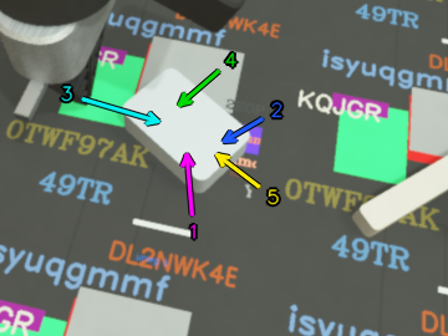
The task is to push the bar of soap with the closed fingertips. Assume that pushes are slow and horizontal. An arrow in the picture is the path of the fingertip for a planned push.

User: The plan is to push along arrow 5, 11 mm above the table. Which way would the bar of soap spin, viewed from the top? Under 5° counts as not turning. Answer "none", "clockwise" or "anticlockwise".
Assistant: none
